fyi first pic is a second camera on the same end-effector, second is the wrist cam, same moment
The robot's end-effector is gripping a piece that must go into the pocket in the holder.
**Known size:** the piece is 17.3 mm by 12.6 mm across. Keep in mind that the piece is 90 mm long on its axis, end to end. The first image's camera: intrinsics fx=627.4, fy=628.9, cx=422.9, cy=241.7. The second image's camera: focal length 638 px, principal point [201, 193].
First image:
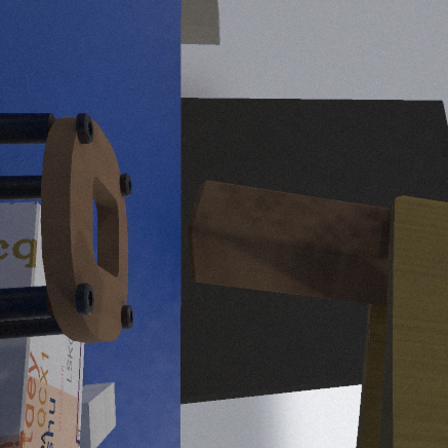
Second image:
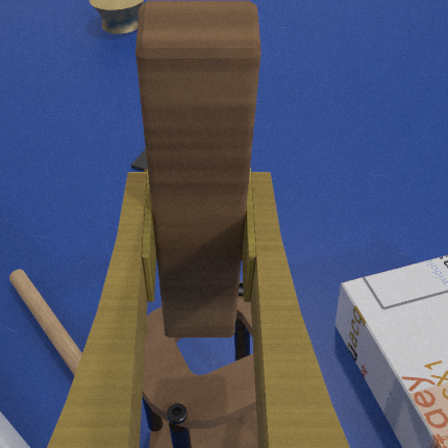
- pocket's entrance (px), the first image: [106, 229]
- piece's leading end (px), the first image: [195, 231]
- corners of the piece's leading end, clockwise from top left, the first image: [200, 183], [203, 233], [191, 277], [187, 228]
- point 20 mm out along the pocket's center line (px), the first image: [217, 225]
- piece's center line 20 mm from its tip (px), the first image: [302, 246]
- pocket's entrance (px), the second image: [217, 340]
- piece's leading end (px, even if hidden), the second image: [199, 316]
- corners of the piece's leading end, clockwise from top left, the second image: [169, 297], [229, 297], [230, 335], [168, 335]
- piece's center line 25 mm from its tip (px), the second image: [199, 264]
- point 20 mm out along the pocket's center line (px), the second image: [214, 293]
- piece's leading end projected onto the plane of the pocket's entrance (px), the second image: [203, 354]
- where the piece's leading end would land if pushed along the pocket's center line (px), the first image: [100, 235]
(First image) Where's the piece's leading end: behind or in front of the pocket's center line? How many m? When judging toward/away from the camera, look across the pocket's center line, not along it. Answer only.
0.006 m in front
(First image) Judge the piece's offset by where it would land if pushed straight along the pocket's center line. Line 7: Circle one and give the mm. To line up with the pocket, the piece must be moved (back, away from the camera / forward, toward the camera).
Back, away from the camera, 6 mm
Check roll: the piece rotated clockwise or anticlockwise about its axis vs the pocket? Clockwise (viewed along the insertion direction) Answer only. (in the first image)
clockwise
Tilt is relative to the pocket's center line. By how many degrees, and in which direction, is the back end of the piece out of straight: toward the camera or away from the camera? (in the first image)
4.6°, toward the camera
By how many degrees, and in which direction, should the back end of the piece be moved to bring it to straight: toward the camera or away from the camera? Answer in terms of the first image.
4.6°, away from the camera
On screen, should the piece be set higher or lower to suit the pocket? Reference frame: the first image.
higher
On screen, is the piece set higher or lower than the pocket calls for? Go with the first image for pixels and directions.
lower
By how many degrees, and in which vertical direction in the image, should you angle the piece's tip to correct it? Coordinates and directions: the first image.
10.9° down
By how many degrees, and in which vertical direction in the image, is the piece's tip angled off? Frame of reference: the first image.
10.9° up
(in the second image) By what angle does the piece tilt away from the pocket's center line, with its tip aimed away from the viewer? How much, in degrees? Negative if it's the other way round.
11.5
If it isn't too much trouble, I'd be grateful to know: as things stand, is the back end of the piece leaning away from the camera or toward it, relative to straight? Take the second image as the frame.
Toward
